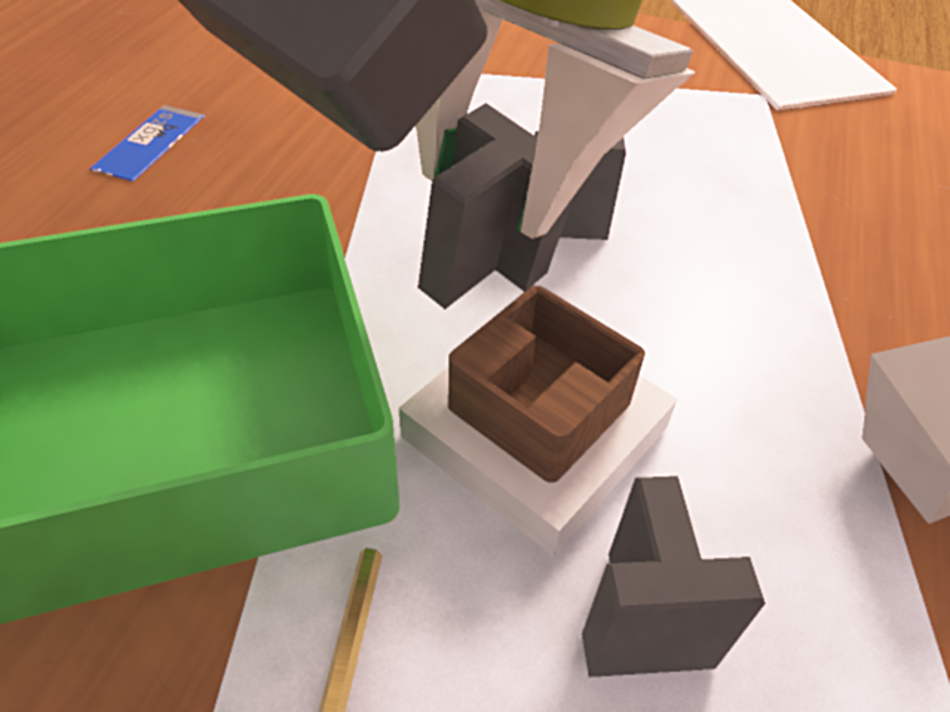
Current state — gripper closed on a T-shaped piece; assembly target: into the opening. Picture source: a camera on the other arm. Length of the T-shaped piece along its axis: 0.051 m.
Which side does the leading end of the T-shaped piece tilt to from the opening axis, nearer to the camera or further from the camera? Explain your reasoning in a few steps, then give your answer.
If it were straight, the T-shaped piece would be seen about 47° from end-on
It's seen about 42° from end-on
Its back end leans 47 - 42 = 5° nearer to the camera, so its leading end points further from the camera
Final answer: Further
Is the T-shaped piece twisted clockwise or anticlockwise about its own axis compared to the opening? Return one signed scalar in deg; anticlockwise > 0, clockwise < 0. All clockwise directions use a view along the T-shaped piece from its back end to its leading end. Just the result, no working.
1
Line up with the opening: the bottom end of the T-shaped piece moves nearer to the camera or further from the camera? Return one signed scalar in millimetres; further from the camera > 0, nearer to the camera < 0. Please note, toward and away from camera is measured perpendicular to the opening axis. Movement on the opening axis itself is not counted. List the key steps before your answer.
Leading end at [469, 271], opening at [547, 354]
Gap along the axis ≈ 11.0 mm
Pushed straight in, it lands at [468, 294]
Its miss has a component of 52.5 px further from the camera
Scale that way ≈ 2.09 px/mm
Offset = 52.5 / 2.09 = 25.1 mm
Final answer: -25.1
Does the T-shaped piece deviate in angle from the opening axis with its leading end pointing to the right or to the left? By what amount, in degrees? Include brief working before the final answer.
Leading end at [469, 271]
50 mm back along its center line: [492, 160]
If it were straight, that would be at [473, 148]
The difference has a component of 20.5 px to the right
At about 3.36 px/mm, that's 20.5 / 3.36 = 6.1 mm
Its back end leans asin(6.1 / 50) = 7° that way, so its leading end points to the left
Final answer: Left, 7°
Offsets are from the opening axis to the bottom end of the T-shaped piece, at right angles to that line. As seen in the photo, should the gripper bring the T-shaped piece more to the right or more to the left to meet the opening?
It should bring it more to the right.
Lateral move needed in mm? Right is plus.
29.4 mm
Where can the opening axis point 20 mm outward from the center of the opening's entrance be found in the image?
[554, 312]
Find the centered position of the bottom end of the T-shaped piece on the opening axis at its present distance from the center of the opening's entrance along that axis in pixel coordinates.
[551, 332]
